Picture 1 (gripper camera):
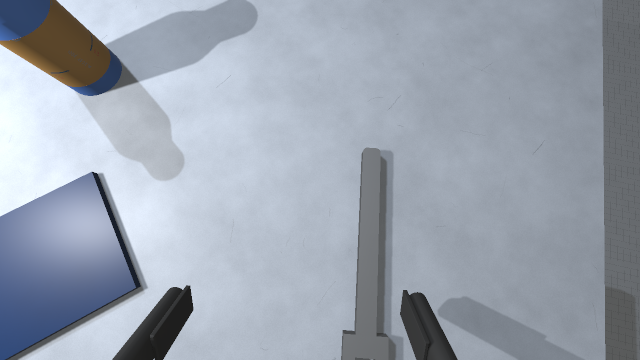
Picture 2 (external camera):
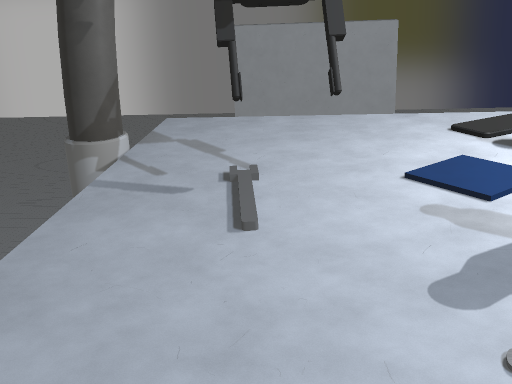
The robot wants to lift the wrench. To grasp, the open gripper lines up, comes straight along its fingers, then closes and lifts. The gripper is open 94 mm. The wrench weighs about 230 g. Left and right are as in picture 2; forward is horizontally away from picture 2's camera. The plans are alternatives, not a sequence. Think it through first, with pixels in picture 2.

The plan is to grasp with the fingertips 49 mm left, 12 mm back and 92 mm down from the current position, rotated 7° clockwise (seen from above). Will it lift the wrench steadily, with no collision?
Open fingertips: (201, 187) and (288, 185)
Their height above the table: 10 mm
Way in: clear.
The fingers overlap it by 3 mm from their tips.
Width at the pads: 14 mm
Once gripped, the pads press on it about 5° from head-on.
Weight: about 230 g
Center of mass: (246, 190)
The pads can hold that.
Answer: Yes

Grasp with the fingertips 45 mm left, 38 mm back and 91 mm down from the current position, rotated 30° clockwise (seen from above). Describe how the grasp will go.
Open fingertips: (207, 189) and (290, 198)
Their height above the table: 11 mm
Way in: clear.
The fingers overlap it by 2 mm from their tips.
They meet a corner or a slope.
That's too steep for friction to hold.
Answer: It slips out of the fingers as they lift.

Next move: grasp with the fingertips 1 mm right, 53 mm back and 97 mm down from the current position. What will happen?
Open fingertips: (246, 205) and (338, 198)
Their height above the table: 5 mm
Way in: a finger hits the wrench at (245, 198).
Answer: A finger hits the wrench on the way in.

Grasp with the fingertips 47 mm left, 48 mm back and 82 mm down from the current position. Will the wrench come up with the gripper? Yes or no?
Open fingertips: (198, 190) and (291, 184)
Their height above the table: 20 mm
Way in: clear.
Between the pads: nothing. They close 9 mm short of it.
Answer: No
